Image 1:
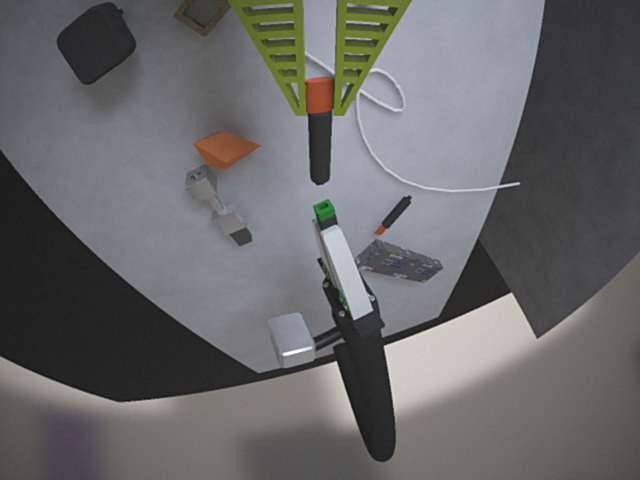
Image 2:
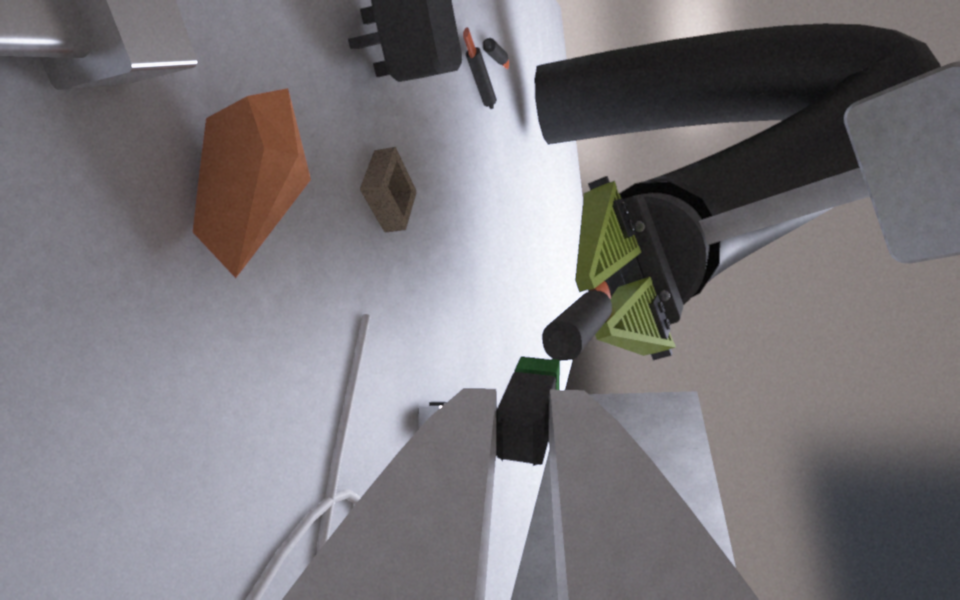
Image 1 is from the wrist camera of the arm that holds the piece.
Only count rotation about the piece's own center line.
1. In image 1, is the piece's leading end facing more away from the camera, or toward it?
away

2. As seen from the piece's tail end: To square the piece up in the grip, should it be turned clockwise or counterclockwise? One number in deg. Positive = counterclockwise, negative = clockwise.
-14
